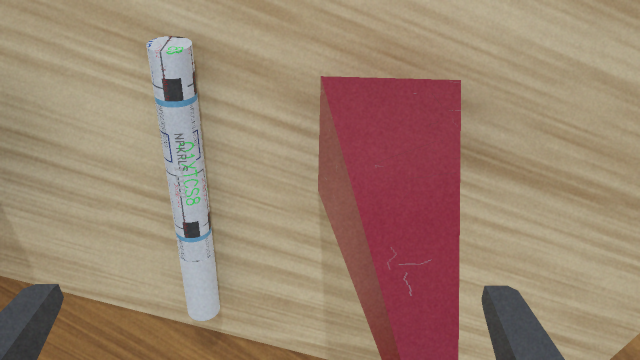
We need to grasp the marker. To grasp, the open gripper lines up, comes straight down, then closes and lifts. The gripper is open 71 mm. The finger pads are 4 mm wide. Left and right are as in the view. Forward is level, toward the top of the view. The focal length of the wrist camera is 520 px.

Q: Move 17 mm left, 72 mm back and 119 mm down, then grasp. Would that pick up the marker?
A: No.

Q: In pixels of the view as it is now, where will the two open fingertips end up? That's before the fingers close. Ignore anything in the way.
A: (184, 203) and (347, 204)

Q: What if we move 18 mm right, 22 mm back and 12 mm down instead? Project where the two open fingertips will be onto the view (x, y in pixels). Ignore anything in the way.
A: (197, 322) and (533, 324)

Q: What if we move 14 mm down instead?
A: (92, 235) and (464, 236)

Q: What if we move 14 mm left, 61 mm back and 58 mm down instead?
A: (145, 288) and (361, 289)

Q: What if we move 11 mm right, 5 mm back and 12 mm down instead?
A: (151, 266) and (520, 267)
